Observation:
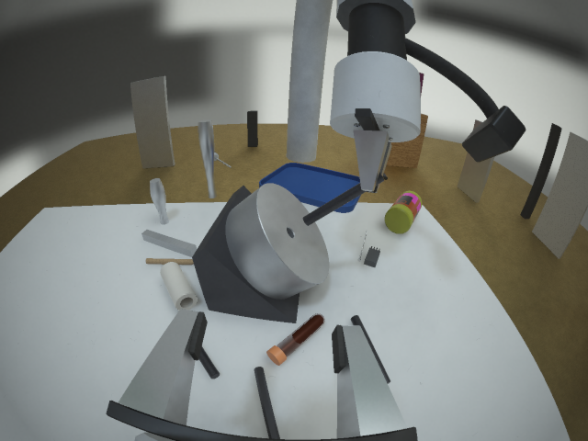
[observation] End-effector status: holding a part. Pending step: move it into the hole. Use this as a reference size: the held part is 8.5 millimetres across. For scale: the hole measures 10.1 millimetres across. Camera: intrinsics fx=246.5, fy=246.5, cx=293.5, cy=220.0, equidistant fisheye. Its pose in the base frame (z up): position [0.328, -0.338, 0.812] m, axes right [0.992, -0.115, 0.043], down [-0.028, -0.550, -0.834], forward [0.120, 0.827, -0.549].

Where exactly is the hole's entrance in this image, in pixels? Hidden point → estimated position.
(290, 232)

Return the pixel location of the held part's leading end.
(305, 221)

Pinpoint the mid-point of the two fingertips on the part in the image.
(369, 191)

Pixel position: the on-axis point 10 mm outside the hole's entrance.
(299, 226)

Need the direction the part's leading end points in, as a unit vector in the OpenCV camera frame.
[-0.81, 0.49, 0.33]

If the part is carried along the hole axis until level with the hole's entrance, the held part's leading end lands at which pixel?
(289, 231)

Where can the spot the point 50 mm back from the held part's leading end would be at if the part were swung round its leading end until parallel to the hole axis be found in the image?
(356, 190)

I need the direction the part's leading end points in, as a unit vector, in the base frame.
[-0.78, 0.10, -0.62]

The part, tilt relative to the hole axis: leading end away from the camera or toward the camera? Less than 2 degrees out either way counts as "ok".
Toward

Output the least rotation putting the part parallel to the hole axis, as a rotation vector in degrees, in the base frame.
[2, -3, -3]

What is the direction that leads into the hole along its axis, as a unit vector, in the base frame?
[-0.73, 0.16, -0.66]
